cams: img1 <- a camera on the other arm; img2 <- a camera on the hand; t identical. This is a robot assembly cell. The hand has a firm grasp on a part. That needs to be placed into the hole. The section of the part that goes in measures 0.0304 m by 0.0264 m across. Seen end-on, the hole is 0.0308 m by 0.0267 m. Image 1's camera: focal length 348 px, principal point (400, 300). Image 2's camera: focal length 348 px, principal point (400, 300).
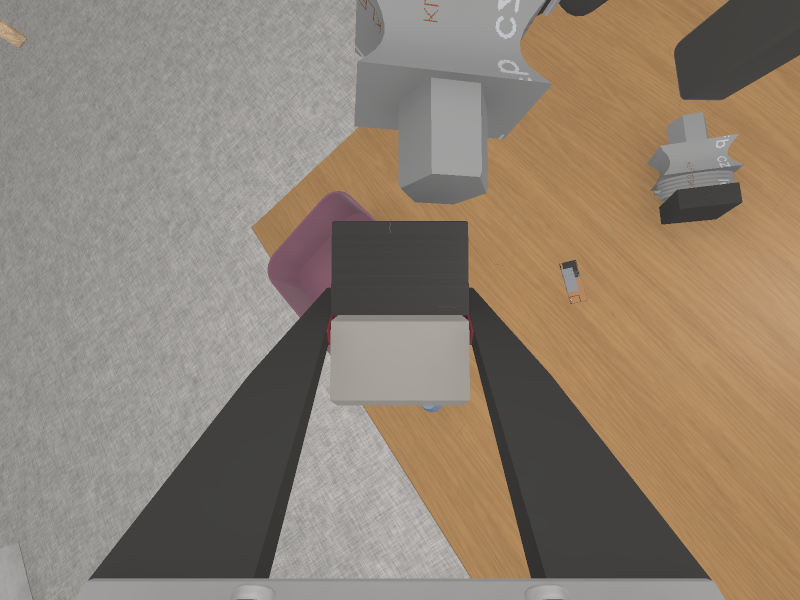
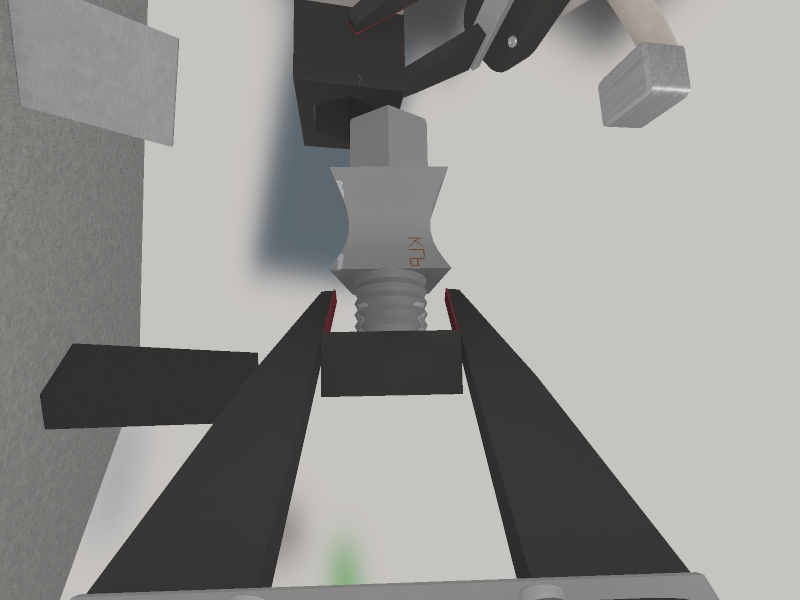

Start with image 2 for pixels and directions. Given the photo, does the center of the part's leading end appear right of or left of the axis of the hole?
right
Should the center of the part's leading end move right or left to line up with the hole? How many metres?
0.015 m left
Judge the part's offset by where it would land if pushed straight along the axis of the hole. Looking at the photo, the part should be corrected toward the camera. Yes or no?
No
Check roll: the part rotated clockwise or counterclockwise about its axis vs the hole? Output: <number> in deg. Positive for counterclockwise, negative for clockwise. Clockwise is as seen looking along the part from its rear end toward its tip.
9
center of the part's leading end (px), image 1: (444, 190)
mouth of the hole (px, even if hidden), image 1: (399, 235)
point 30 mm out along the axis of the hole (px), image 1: (399, 155)
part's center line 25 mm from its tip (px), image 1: (443, 116)
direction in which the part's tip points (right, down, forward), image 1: [0.00, 1.00, -0.05]
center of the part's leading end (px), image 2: (388, 130)
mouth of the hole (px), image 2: (348, 121)
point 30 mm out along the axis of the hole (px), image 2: (348, 193)
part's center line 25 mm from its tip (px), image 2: (389, 197)
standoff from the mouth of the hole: 0.011 m
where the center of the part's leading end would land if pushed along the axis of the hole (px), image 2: (388, 101)
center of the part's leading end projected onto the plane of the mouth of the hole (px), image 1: (444, 225)
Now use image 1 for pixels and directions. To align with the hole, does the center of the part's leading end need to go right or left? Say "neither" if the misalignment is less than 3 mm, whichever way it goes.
left
